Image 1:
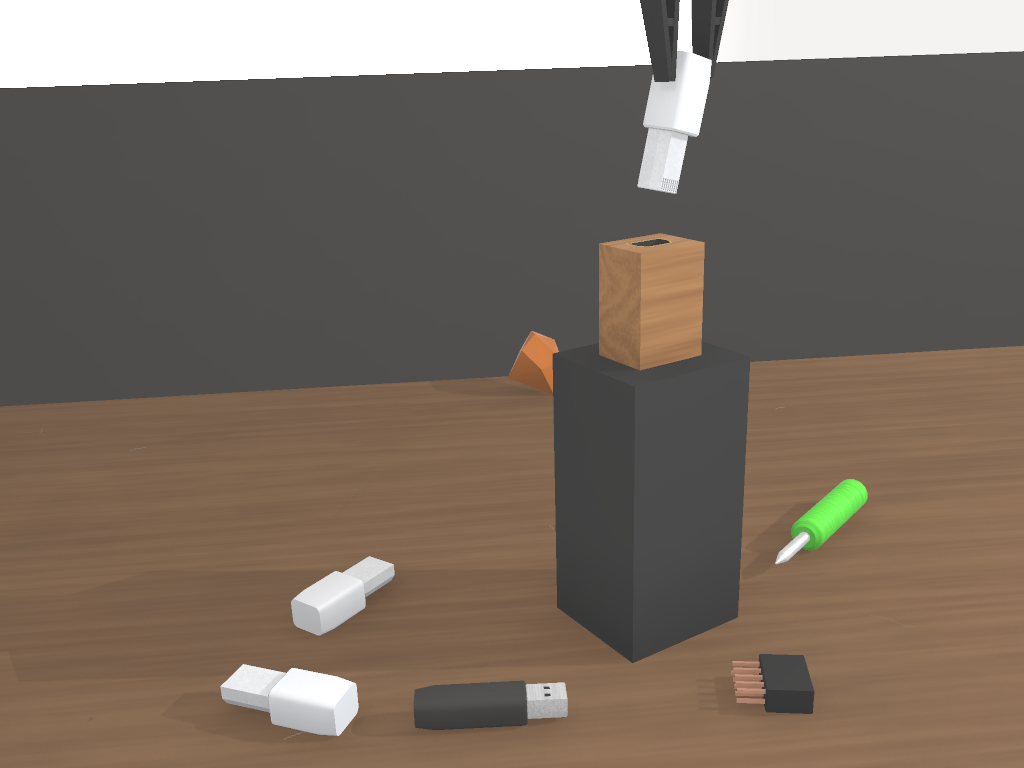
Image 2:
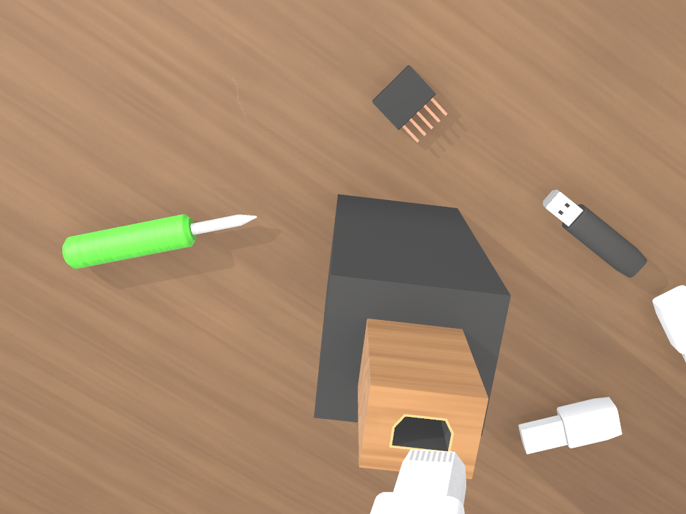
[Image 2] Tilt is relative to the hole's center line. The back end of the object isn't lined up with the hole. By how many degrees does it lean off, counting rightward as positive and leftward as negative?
-13°
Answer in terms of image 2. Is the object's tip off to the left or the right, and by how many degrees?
The right, 13°
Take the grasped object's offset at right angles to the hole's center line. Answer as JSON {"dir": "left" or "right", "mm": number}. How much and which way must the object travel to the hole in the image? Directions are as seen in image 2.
{"dir": "left", "mm": 1.1}
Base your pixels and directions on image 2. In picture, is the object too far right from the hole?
Yes
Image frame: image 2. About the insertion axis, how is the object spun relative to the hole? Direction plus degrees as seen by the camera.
CCW 12°
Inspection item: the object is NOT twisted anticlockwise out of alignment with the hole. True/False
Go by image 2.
False
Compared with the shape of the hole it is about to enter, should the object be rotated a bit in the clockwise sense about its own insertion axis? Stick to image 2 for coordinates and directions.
Yes
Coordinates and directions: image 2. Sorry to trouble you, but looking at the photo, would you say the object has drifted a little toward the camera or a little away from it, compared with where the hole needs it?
toward
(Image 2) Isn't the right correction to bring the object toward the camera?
No
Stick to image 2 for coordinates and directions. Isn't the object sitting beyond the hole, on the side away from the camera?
No
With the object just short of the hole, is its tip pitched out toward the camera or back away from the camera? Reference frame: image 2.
Back away from the camera
